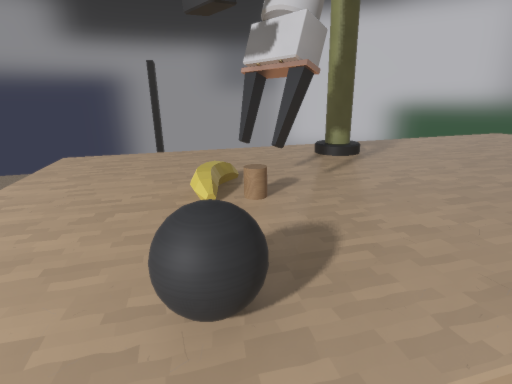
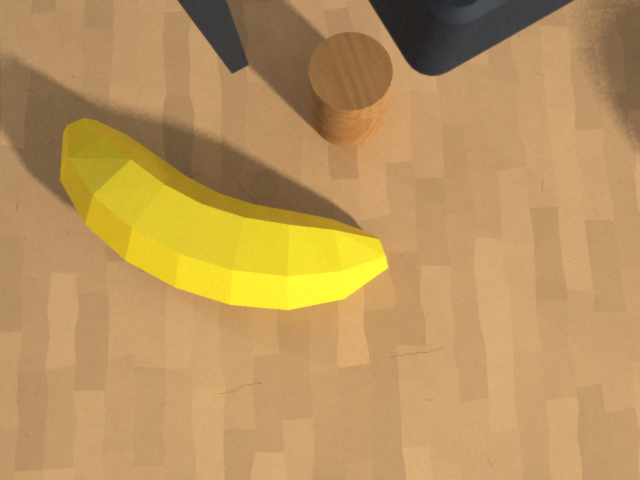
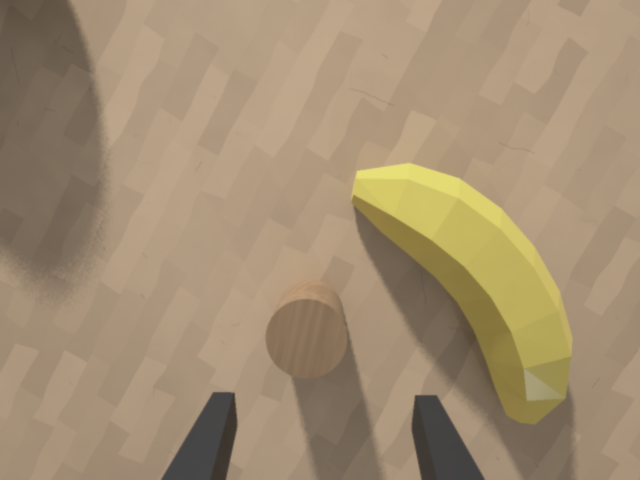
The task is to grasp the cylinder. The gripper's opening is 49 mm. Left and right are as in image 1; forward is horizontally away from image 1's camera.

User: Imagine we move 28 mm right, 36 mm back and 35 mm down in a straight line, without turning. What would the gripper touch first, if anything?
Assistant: The cylinder
